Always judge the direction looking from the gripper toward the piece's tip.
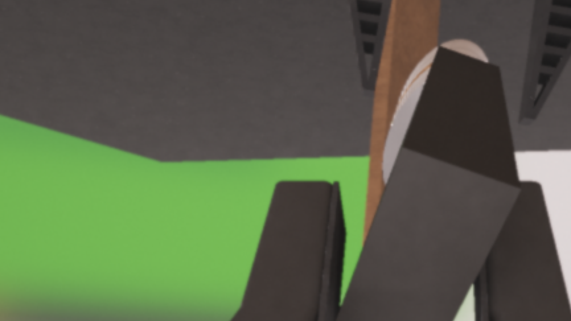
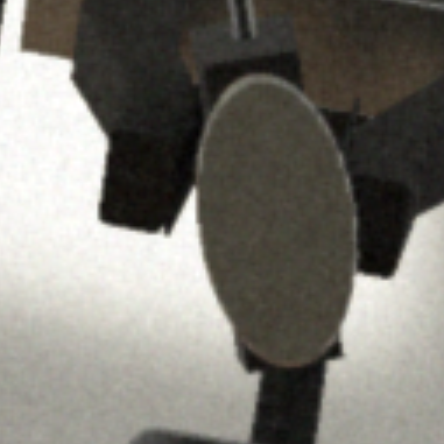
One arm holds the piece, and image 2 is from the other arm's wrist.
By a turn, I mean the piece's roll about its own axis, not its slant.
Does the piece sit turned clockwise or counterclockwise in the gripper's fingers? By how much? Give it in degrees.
19° clockwise

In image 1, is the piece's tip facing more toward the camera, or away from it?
Away
